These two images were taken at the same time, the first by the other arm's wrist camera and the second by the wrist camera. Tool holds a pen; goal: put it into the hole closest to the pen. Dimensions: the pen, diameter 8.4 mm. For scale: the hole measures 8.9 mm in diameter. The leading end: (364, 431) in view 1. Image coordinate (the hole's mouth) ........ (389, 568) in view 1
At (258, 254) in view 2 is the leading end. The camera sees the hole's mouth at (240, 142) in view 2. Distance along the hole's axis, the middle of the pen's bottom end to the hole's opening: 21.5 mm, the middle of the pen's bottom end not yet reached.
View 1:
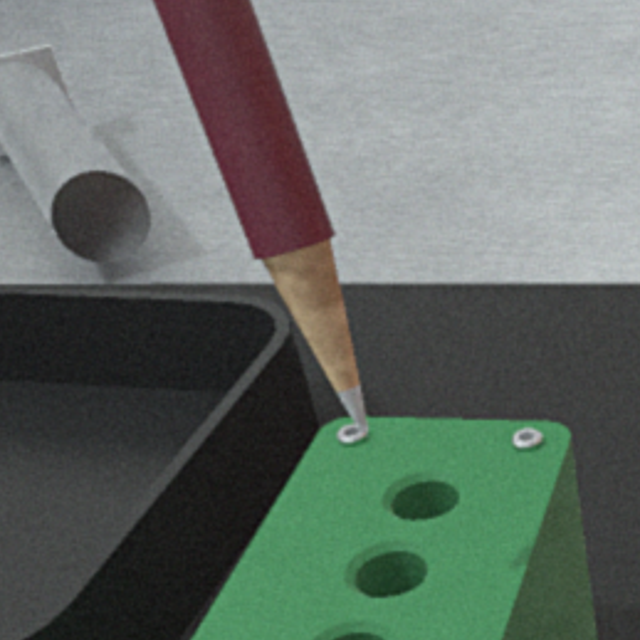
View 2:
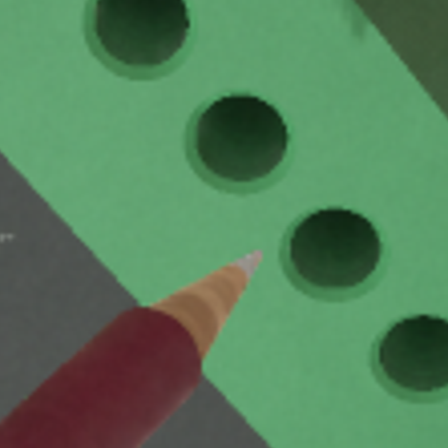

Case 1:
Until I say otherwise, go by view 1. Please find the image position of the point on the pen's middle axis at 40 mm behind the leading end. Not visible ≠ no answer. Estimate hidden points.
(213, 29)
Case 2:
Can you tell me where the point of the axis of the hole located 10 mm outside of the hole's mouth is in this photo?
(371, 501)
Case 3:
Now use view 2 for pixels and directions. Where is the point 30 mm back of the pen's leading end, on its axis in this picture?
(89, 417)
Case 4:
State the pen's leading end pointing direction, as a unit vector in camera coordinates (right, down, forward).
[0.50, -0.51, 0.70]
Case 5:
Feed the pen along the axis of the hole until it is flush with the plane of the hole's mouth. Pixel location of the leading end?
(280, 147)
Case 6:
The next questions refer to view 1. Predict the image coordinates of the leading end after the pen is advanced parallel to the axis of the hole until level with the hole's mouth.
(404, 584)
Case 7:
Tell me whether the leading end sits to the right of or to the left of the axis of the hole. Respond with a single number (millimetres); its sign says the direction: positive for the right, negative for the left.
1.2
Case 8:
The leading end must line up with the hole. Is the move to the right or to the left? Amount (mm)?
left, 1.2 mm
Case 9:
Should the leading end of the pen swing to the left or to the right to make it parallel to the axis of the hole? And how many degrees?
left, 6 degrees
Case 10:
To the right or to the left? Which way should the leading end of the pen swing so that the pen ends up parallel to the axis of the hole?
left
